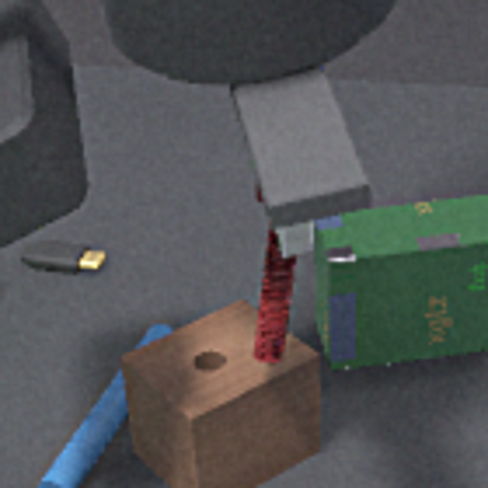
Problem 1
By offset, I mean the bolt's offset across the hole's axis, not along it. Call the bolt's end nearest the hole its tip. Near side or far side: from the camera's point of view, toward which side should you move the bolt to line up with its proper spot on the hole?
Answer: Far side
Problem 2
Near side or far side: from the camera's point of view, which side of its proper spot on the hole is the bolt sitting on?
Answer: Near side
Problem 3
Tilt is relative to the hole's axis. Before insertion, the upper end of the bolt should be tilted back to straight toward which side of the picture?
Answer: Left
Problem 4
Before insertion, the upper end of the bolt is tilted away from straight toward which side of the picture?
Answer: Right
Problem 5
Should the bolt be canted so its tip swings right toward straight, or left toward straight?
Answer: Right
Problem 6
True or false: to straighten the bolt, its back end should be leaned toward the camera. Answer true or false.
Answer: true
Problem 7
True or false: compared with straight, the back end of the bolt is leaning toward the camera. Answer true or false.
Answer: false
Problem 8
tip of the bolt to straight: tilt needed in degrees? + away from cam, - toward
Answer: +14°
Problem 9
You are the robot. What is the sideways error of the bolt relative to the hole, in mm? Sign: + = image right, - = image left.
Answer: +15.0 mm
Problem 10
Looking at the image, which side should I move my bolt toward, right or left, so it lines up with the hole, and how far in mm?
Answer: Left, 15.0 mm
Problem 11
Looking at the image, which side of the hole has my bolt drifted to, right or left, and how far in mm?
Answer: Right, 15.0 mm
